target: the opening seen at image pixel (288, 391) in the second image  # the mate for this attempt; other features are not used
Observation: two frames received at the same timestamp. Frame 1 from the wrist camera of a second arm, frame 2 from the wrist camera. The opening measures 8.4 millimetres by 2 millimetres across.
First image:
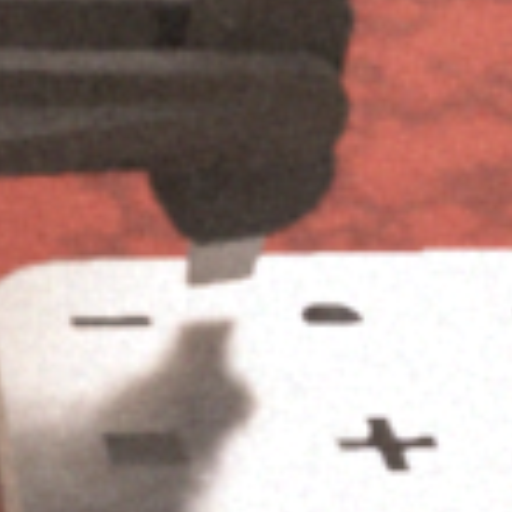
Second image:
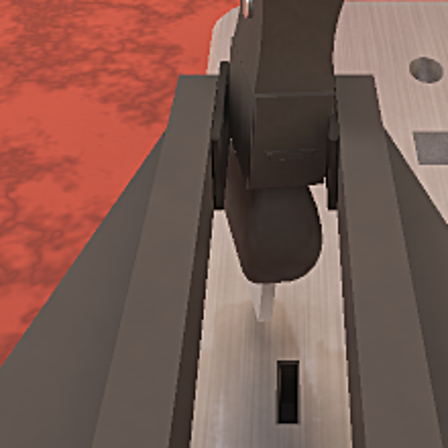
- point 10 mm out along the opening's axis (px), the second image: x=288, y=324
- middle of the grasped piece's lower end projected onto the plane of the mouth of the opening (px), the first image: x=215, y=302
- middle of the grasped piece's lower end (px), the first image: x=218, y=281
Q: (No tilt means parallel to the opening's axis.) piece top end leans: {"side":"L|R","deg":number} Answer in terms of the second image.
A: {"side":"R","deg":5}
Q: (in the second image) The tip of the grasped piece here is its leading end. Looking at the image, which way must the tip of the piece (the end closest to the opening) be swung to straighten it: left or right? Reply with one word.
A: right
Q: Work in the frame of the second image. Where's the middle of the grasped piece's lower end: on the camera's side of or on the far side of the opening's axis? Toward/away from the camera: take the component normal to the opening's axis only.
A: far side
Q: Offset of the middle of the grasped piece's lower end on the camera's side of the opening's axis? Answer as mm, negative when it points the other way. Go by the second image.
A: -12
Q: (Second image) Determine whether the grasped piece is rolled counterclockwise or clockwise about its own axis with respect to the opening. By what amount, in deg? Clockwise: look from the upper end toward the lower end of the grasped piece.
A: counterclockwise, 13°
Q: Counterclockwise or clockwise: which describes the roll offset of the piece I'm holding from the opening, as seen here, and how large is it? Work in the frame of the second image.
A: Counterclockwise, 13°.
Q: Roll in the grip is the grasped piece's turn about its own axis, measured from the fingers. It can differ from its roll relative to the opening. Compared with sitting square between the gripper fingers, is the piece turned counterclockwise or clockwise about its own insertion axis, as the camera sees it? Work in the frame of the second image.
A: Counterclockwise
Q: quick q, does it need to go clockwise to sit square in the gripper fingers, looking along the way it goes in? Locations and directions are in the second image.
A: yes
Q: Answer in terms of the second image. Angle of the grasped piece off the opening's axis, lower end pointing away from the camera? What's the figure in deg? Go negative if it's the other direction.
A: -1
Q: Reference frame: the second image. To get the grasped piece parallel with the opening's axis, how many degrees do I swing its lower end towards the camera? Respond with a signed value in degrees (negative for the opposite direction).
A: -1
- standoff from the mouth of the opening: 2 mm
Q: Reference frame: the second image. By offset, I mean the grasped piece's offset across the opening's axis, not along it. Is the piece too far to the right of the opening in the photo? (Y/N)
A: N
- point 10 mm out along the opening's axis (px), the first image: x=120, y=238
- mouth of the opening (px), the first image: x=111, y=321
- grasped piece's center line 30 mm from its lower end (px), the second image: x=279, y=82
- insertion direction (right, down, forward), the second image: [0.00, 0.88, 0.48]
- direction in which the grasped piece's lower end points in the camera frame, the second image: [-0.09, 0.88, 0.46]
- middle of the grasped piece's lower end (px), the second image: x=258, y=299
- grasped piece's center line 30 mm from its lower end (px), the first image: x=271, y=21
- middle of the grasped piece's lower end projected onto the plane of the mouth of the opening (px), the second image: x=258, y=314
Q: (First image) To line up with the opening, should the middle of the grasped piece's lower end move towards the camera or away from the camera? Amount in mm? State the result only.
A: towards, 6 mm
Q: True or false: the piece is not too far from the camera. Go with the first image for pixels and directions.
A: False
